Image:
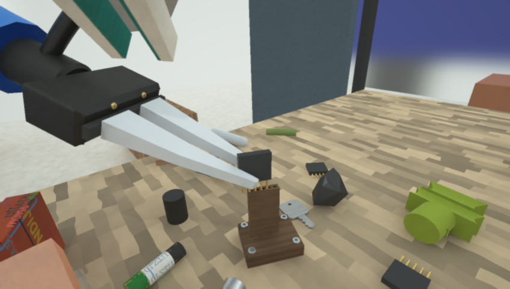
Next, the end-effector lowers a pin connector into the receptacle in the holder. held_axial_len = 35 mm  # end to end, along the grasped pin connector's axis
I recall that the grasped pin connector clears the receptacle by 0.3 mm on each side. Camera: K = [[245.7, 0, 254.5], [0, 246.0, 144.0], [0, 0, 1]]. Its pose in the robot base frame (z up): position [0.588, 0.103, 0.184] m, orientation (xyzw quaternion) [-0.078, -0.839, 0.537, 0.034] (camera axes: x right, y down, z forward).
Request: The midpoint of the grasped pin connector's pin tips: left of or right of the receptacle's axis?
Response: Left
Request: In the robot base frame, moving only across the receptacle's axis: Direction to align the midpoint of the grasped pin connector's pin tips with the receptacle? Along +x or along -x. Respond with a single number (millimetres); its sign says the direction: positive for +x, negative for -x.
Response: -7.3
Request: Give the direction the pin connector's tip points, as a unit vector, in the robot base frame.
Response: [0.00, 0.00, -1.00]
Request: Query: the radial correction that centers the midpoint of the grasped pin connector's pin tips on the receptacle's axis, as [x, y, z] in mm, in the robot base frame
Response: [-7.3, -2.7, 0.0]
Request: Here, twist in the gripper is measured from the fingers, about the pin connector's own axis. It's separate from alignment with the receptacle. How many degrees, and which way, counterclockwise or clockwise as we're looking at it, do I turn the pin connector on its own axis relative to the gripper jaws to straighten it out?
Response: 30 degrees clockwise
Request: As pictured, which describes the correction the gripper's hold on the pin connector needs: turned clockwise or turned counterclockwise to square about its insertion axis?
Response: It needs to be turned clockwise.
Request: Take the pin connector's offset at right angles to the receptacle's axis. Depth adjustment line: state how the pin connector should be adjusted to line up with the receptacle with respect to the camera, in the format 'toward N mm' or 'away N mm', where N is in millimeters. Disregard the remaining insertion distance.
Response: away 3.9 mm
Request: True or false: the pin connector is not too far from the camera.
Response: True
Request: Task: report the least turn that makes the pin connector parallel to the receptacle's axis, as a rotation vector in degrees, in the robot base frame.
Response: [0, 0, 0]
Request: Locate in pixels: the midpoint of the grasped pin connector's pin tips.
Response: (255, 190)
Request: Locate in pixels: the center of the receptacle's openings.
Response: (263, 188)
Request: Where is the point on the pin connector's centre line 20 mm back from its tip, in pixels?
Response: (254, 169)
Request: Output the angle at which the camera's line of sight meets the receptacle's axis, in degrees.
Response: 55
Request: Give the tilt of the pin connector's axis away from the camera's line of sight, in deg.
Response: 55
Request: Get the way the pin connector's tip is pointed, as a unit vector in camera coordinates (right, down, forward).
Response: [0.03, 0.91, 0.42]
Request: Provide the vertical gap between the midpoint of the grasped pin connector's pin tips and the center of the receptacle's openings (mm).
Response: 1.0
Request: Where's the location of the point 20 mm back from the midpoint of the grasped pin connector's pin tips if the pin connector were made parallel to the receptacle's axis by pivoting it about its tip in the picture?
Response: (254, 169)
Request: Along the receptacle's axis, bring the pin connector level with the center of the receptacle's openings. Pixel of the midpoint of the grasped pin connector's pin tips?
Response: (255, 191)
